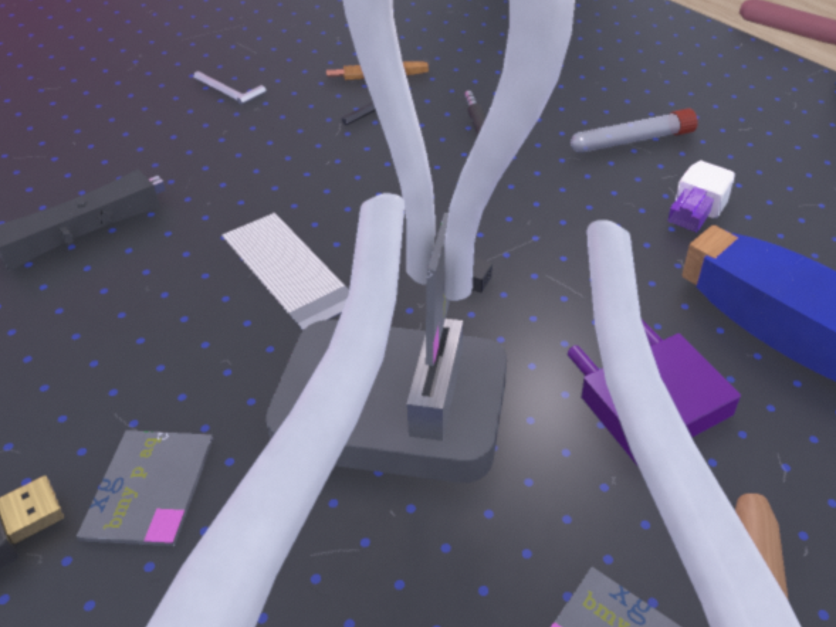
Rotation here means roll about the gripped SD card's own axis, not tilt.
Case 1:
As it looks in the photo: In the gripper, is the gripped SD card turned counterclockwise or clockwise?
counterclockwise
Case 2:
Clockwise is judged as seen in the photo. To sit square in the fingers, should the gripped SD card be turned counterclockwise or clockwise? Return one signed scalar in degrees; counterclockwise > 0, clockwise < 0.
-28.8
